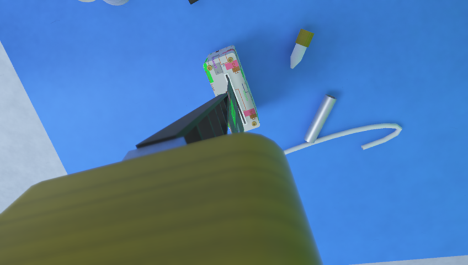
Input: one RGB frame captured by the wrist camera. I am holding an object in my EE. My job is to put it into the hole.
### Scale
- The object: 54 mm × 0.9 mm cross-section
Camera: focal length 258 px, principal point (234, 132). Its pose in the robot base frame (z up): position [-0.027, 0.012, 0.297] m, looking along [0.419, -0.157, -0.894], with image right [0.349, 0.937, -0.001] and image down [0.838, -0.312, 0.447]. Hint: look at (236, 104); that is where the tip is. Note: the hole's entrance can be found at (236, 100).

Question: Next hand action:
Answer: Turn the object 5 deg anticlockwise, as seen from its tail end. Then slide it straight in.

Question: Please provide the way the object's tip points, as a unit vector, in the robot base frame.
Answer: [0.00, 0.00, -1.00]

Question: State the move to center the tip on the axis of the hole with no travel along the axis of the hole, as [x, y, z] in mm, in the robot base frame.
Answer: [-0.1, -0.1, 0.0]

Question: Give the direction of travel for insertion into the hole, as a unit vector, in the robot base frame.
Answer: [0.00, 0.00, -1.00]

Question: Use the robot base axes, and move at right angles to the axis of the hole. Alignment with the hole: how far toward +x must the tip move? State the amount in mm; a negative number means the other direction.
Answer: -0.1
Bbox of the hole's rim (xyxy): [225, 74, 246, 123]
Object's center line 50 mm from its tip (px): (236, 126)
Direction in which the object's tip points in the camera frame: [0.00, -0.45, 0.89]
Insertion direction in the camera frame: [0.00, -0.45, 0.89]

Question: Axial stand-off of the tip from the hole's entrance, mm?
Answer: Hard to tell from this far: roughly 0 to 16 mm. A closer look would settle it.
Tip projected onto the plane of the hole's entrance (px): (236, 100)
